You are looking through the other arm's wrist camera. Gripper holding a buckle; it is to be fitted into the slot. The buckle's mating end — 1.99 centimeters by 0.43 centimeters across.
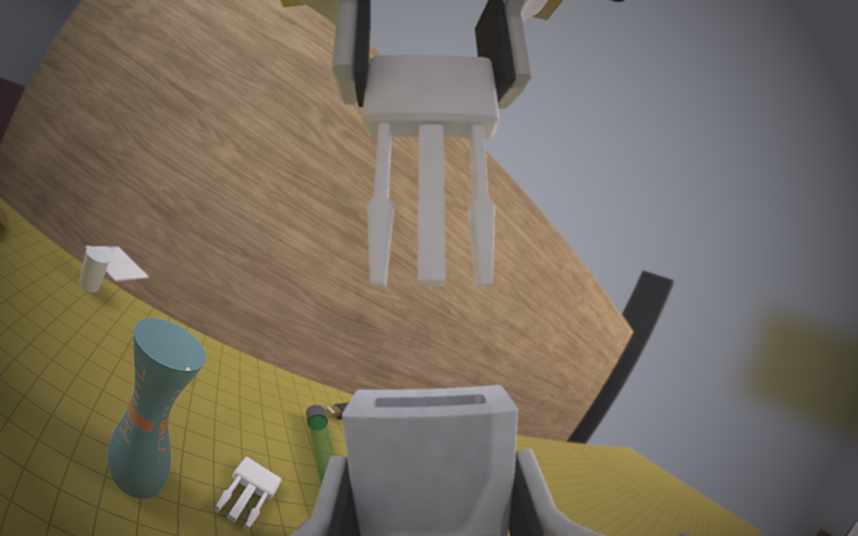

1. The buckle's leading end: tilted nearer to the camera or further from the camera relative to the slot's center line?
nearer
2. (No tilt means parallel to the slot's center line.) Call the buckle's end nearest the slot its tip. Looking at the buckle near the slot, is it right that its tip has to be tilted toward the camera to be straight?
No
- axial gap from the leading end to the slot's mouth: 0.0217 m
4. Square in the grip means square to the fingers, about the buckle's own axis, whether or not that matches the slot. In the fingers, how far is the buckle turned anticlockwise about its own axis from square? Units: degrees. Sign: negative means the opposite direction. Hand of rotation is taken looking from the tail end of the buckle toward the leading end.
-6.1
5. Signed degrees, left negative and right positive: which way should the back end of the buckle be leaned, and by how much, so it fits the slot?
-1.8°
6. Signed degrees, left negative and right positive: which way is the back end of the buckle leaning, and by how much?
+1.8°
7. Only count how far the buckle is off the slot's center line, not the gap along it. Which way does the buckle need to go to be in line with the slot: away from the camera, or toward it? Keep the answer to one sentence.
It needs to go away from the camera.
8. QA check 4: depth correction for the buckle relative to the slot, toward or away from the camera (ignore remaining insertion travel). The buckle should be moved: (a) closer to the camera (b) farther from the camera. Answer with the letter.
b
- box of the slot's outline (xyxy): [371, 393, 488, 407]
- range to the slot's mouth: 6.2 cm
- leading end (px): (431, 285)
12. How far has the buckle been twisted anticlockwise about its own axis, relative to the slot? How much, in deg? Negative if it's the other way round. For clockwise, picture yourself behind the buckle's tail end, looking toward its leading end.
1.0
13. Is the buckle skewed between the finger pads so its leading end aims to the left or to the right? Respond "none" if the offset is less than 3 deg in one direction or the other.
left
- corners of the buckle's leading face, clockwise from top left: (369, 283), (492, 283), (487, 287), (373, 286)
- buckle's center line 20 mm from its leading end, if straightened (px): (427, 158)
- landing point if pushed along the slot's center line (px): (435, 420)
